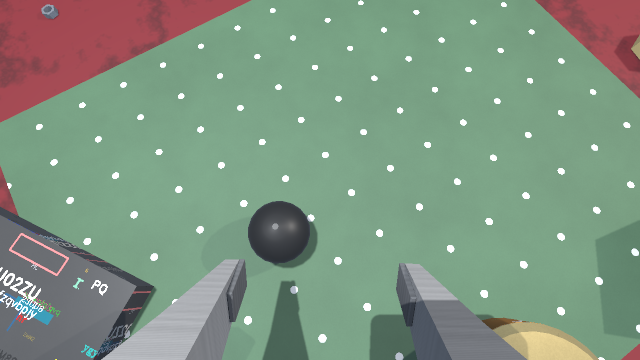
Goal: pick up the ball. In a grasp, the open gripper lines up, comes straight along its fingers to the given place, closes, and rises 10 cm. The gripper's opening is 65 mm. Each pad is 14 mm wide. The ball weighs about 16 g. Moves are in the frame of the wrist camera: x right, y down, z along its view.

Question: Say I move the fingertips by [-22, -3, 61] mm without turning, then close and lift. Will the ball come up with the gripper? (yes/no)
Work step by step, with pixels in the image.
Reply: Open fingertips: [231, 240] and [337, 242]
Their height above the table: 16 mm
Way in: clear.
The fingers overlap it by 18 mm from their tips.
Width at the pads: 37 mm
Once gripped, the pads press on it about 10° from head-on.
Weight: about 16 g
Center of mass: [279, 231]
The pads can hold that.
Answer: yes

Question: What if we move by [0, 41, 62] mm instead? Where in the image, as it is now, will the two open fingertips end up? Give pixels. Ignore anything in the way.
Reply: [268, 311] and [374, 313]

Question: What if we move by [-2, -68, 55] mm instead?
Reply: [262, 133] and [372, 135]
